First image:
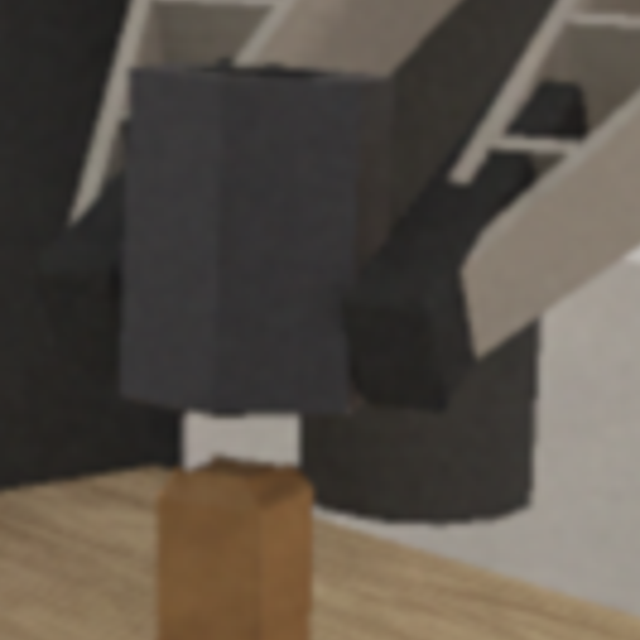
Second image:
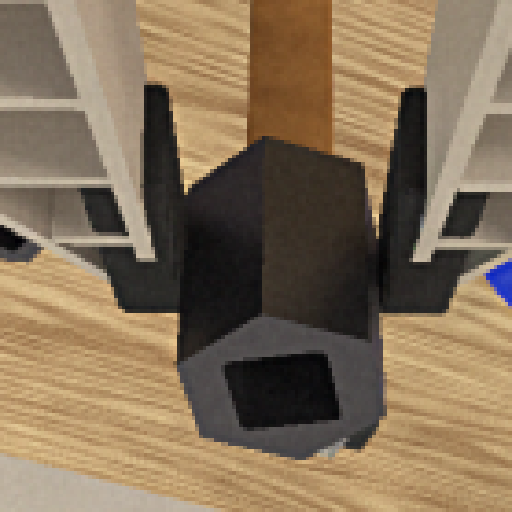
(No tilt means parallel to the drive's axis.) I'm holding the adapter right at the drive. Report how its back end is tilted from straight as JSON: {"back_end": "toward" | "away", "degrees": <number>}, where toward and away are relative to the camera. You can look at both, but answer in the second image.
{"back_end": "toward", "degrees": 2}

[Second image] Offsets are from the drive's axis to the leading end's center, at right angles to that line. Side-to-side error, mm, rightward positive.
-0.6 mm

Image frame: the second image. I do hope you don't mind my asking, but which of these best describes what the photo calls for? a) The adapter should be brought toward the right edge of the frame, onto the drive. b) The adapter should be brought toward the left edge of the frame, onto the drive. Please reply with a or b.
a

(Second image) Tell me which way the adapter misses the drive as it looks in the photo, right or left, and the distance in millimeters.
Left, 0.6 millimeters

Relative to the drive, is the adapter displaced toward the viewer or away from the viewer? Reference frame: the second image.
Toward the viewer

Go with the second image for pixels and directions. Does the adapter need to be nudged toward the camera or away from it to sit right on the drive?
Away from it

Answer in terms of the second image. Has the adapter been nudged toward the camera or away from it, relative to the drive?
Toward it

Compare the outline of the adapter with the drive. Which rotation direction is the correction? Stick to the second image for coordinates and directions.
Clockwise

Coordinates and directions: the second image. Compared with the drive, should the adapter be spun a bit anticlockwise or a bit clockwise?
clockwise
